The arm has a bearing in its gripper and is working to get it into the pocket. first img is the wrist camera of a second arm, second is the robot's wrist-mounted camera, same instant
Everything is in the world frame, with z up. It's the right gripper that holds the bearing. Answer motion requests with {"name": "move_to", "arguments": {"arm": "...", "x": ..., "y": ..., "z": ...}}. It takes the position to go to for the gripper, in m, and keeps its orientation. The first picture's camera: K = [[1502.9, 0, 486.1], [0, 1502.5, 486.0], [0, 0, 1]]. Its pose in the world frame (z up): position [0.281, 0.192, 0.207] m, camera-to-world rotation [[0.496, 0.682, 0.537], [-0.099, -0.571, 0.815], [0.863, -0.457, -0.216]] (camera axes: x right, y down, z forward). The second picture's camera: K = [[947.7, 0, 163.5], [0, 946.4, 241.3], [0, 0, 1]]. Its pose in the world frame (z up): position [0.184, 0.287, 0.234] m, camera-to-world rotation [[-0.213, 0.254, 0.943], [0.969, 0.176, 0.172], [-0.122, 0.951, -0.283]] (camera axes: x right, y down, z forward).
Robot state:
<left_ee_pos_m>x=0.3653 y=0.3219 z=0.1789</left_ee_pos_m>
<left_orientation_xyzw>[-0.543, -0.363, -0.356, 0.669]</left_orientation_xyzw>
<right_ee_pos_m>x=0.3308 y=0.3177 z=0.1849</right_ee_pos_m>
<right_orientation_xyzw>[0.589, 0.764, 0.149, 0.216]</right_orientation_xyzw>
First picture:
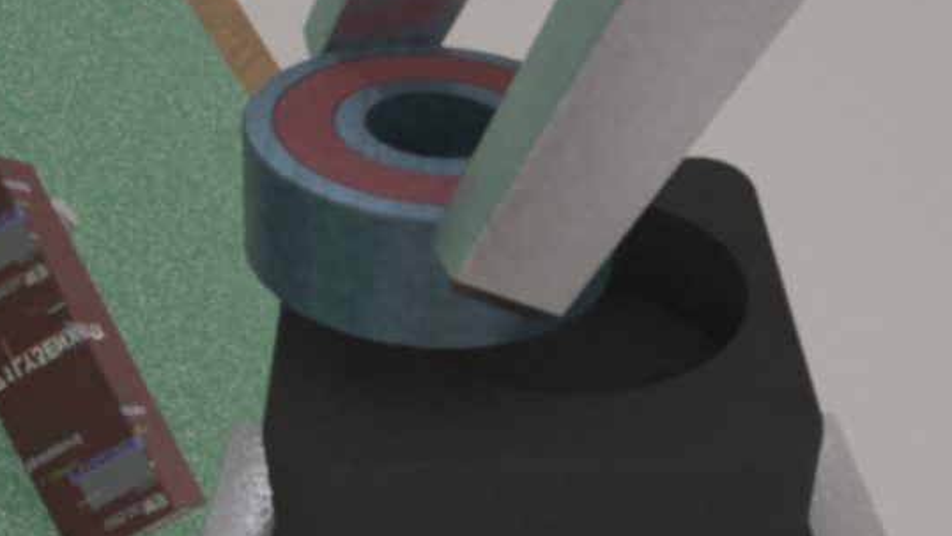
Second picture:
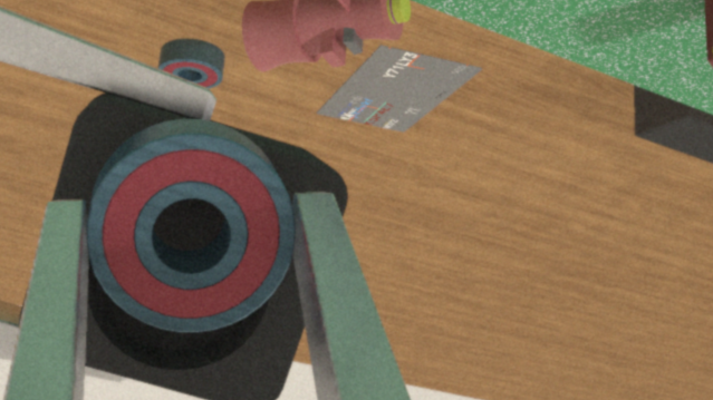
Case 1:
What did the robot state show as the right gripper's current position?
x=0.3308 y=0.3177 z=0.1849
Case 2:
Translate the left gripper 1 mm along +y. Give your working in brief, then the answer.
Now at x=0.3653 y=0.3219 z=0.1789
Move by x=0.0000 y=0.0010 z=0.0000
x: 0.3653 + 0.0000 = 0.3653
y: 0.3219 + 0.0010 = 0.3229
z: 0.1789 + 0.0000 = 0.1789
Final answer: {"name": "move_to", "arguments": {"arm": "left", "x": 0.3653, "y": 0.3229, "z": 0.1789}}
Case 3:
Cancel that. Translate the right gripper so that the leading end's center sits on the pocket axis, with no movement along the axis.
{"name": "move_to", "arguments": {"arm": "right", "x": 0.3372, "y": 0.3192, "z": 0.1970}}
